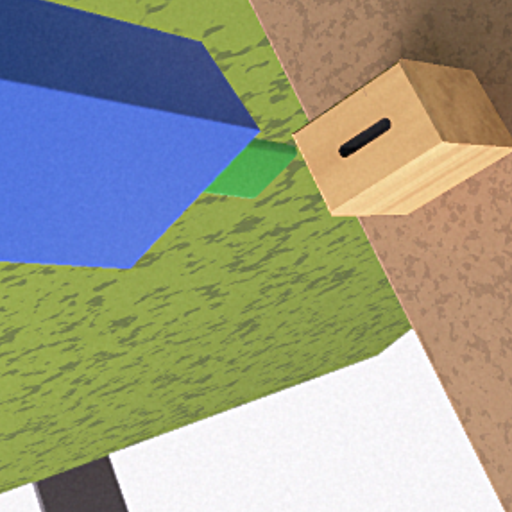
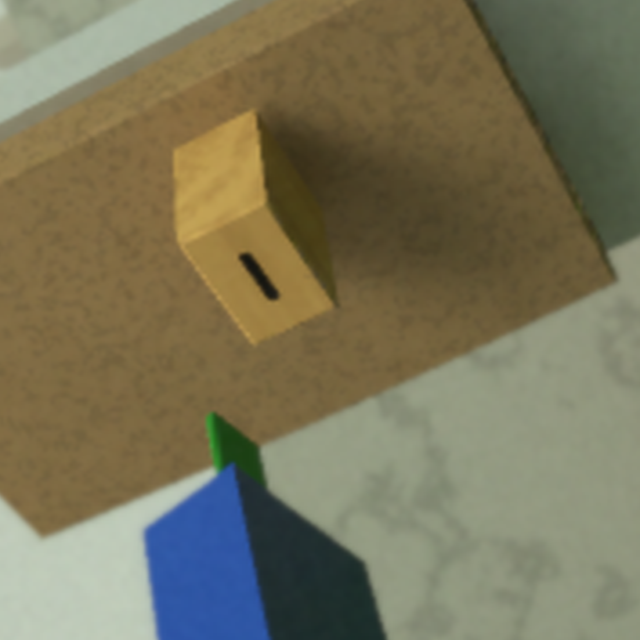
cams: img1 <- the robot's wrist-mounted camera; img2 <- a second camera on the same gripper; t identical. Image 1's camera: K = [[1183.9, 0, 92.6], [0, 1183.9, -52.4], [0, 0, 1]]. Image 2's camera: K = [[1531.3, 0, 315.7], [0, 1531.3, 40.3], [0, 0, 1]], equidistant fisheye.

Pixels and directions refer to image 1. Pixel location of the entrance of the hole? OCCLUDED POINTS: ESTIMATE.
(364, 138)

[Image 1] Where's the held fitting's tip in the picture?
(272, 172)

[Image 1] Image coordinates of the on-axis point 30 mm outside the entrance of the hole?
(208, 127)

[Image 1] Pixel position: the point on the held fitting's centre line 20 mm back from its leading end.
(138, 150)

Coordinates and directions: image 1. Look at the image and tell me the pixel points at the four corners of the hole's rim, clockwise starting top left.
(337, 148), (386, 115), (393, 127), (343, 160)

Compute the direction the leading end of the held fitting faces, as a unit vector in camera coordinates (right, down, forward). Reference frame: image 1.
[0.70, 0.22, 0.68]

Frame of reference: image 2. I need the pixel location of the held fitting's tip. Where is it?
(232, 432)

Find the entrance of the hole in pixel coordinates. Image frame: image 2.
(259, 276)

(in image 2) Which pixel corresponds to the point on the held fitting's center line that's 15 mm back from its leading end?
(254, 537)

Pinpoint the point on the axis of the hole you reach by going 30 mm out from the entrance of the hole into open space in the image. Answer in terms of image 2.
(281, 467)

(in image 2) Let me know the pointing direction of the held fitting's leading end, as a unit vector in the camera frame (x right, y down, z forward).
[-0.18, -0.44, 0.88]

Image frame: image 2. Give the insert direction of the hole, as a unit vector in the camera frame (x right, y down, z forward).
[-0.10, -0.48, 0.87]

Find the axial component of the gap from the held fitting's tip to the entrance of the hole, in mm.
22.4

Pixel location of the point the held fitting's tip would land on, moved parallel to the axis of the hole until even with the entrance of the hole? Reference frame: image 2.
(221, 294)

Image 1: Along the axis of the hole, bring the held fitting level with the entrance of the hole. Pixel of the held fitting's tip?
(383, 175)

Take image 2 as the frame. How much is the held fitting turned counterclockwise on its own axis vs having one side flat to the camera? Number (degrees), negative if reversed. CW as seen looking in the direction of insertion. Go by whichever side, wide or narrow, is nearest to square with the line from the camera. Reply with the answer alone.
33

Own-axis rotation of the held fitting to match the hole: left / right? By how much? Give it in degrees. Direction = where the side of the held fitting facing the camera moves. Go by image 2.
12 degrees right

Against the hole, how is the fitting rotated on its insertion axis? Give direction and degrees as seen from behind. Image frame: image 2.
Anticlockwise 12°

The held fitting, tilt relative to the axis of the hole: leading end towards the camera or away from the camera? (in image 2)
Away

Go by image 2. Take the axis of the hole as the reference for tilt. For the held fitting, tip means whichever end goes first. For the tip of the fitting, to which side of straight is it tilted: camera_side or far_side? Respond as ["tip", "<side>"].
["tip", "far_side"]

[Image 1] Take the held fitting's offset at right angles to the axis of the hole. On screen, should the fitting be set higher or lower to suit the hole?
higher

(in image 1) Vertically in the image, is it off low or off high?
Low
